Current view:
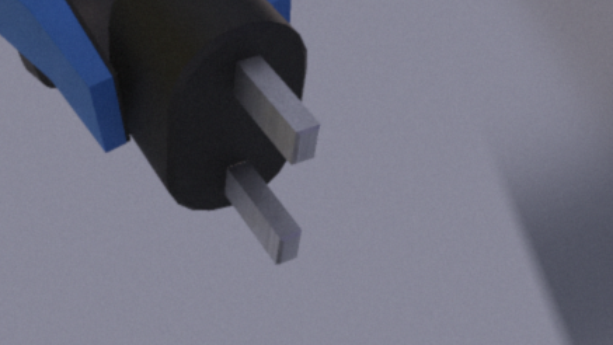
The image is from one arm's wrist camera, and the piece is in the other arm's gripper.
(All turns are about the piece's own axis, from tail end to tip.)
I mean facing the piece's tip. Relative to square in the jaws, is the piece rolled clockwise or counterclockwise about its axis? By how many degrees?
Clockwise, 11°

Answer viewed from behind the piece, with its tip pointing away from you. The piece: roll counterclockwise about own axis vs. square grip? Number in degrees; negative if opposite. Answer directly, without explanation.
11

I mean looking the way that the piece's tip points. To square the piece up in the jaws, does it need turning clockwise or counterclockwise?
Clockwise
